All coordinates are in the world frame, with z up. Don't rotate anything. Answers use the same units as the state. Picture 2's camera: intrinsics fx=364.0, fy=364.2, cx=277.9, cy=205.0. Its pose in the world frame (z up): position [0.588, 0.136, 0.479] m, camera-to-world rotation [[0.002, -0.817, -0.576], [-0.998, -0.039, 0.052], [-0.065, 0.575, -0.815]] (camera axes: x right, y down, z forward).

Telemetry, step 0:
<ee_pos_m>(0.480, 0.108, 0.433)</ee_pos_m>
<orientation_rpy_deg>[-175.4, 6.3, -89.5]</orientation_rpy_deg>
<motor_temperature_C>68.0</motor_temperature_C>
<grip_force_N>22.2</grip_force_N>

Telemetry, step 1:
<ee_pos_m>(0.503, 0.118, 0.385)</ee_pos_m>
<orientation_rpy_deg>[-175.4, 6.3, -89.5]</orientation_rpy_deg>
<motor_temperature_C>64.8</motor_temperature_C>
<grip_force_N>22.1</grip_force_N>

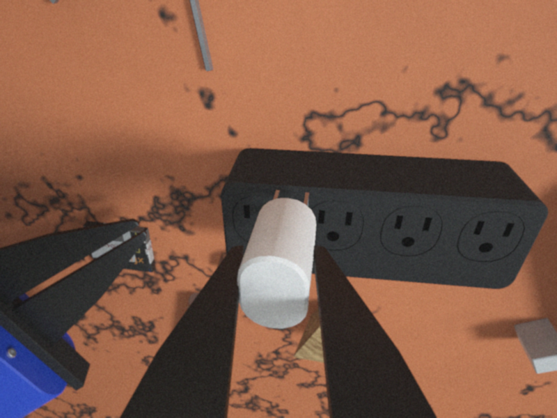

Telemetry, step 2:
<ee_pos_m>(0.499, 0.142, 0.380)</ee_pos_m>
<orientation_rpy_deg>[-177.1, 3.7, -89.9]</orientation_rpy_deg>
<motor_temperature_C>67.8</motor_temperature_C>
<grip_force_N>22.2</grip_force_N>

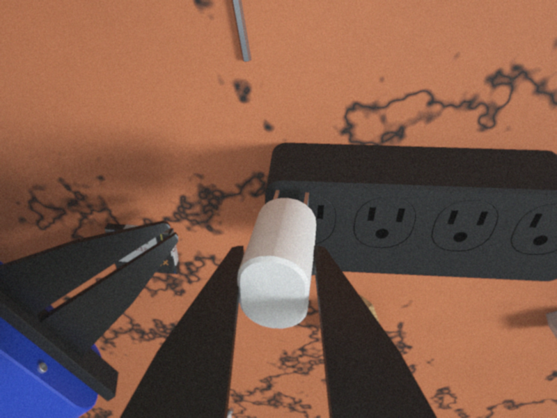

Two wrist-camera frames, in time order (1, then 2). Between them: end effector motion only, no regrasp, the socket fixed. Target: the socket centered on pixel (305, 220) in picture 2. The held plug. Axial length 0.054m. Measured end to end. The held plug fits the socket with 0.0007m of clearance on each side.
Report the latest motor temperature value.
67.8 C
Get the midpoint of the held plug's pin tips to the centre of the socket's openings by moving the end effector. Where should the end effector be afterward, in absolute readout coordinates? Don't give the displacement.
(0.490, 0.136, 0.377)
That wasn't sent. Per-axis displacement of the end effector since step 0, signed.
(0.019, 0.034, -0.053)
